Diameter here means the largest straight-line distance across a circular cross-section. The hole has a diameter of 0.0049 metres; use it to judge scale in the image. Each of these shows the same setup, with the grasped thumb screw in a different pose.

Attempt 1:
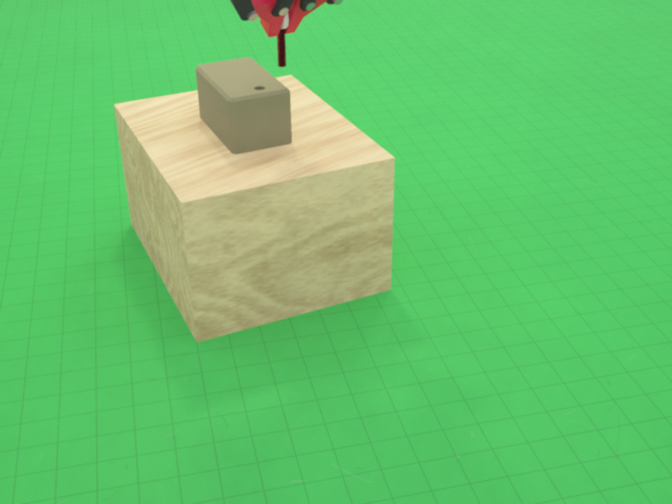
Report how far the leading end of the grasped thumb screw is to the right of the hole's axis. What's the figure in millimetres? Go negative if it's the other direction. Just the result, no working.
11.0

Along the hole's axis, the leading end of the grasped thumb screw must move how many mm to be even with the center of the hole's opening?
9.4 mm

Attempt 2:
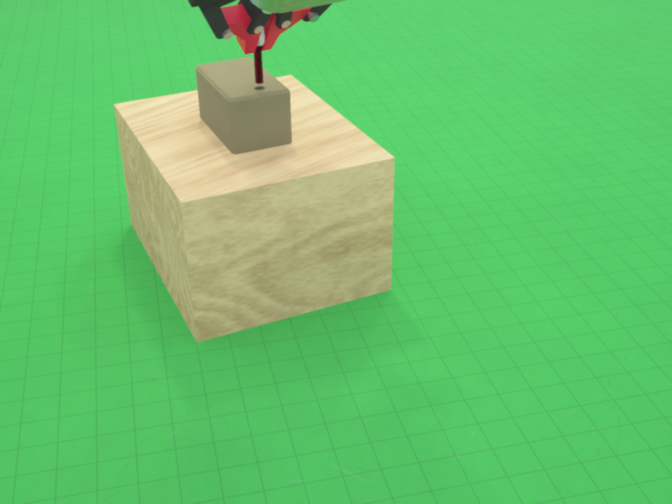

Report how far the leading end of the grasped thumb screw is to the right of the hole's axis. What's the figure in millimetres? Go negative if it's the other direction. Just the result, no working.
0.0

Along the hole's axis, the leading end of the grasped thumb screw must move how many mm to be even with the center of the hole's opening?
2.6 mm

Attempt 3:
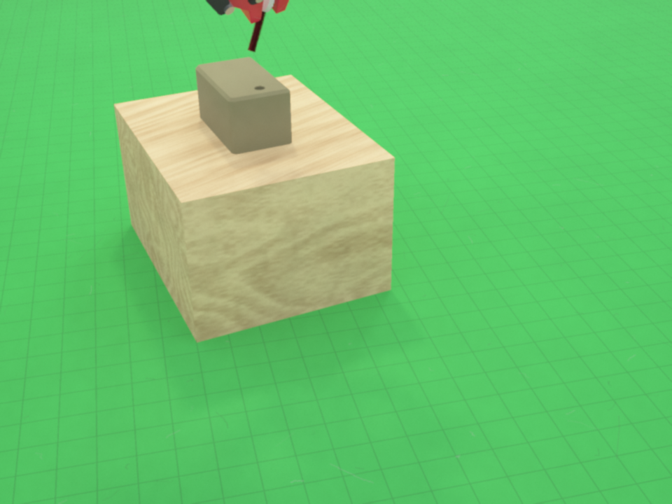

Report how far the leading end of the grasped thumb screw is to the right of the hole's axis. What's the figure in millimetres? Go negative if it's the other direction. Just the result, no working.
-2.8

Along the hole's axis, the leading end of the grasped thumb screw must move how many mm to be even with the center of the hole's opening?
18.9 mm

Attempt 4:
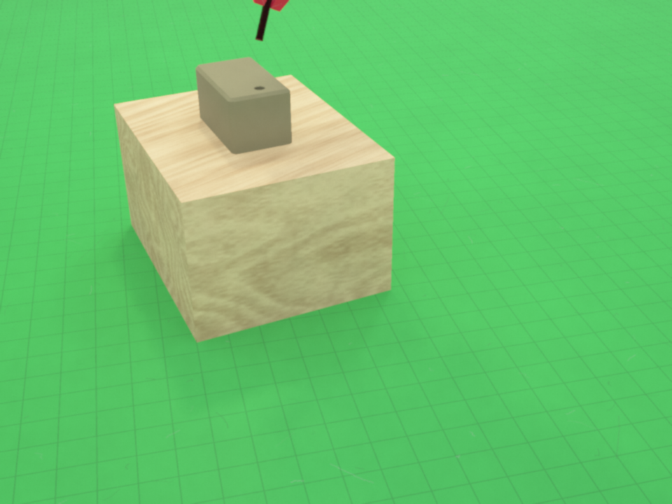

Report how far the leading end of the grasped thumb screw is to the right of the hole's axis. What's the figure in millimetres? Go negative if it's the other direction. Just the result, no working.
0.9

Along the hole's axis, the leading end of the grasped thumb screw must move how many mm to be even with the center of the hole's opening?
23.2 mm

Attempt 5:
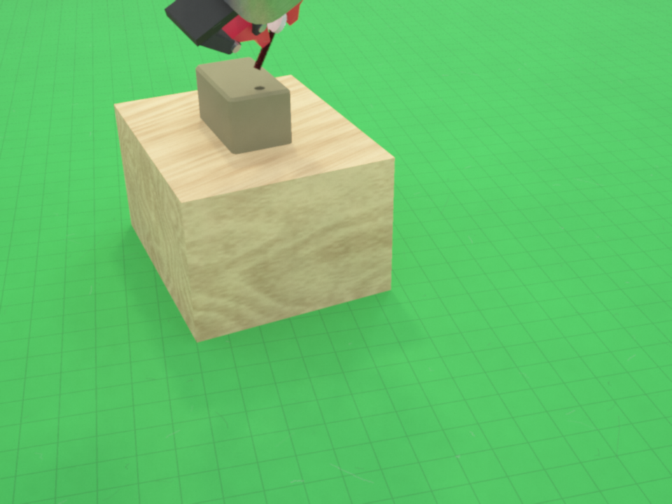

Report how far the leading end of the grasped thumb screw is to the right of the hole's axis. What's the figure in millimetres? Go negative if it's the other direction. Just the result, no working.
-0.9

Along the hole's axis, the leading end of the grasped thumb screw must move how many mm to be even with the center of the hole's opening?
8.8 mm

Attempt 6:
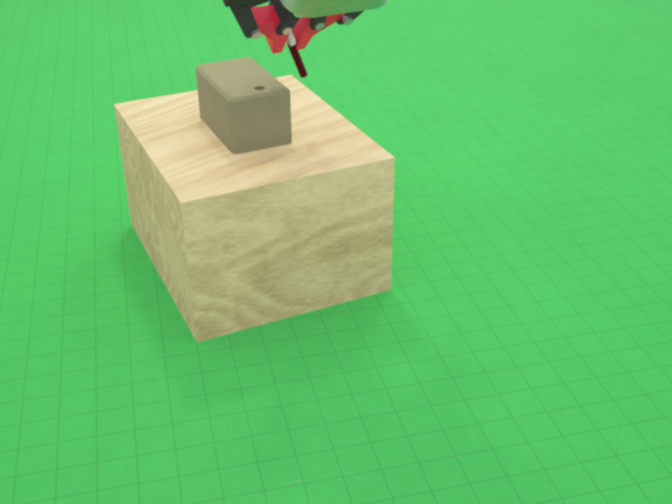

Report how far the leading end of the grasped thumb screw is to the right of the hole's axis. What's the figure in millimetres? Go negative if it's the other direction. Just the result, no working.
21.3

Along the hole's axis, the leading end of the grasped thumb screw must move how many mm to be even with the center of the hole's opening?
0.8 mm

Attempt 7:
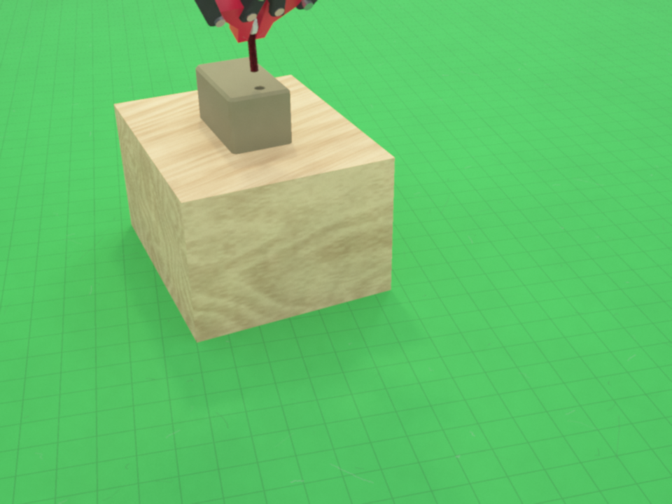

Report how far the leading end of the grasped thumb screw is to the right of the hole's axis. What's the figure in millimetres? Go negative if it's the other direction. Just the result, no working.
-2.0

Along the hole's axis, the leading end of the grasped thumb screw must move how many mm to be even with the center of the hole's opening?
8.5 mm

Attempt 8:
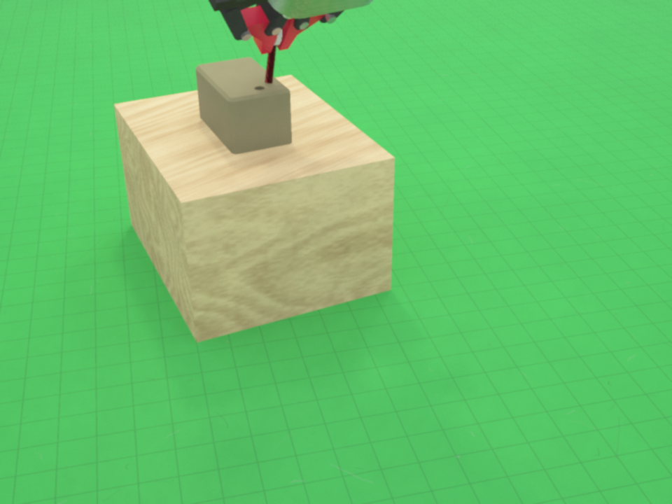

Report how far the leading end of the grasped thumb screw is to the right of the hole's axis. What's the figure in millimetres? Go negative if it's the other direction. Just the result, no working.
4.3

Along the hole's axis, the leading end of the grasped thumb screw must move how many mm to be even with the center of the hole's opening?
0.5 mm
